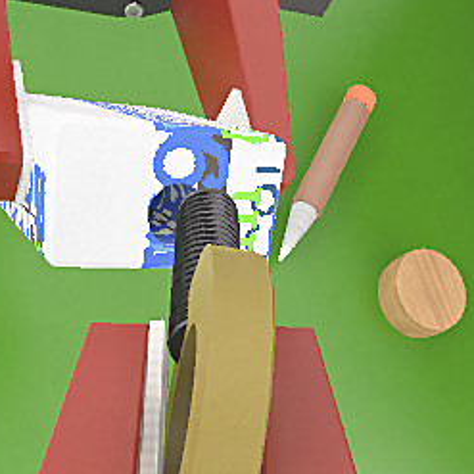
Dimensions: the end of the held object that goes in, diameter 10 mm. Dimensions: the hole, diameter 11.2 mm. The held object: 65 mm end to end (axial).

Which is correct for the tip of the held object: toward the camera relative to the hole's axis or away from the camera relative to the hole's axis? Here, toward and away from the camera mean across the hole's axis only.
toward

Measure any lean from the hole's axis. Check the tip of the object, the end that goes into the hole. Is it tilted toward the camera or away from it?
Away from it

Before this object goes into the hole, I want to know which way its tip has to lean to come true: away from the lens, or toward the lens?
Toward the lens

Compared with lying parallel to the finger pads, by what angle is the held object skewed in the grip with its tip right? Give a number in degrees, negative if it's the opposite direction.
0

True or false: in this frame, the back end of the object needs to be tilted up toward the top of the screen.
True
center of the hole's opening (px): (177, 215)
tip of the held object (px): (208, 214)
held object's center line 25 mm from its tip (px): (206, 309)
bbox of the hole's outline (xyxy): [147, 182, 207, 246]
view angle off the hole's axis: 24°
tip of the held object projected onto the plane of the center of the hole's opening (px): (178, 199)
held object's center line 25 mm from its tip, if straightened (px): (284, 252)
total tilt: 29°
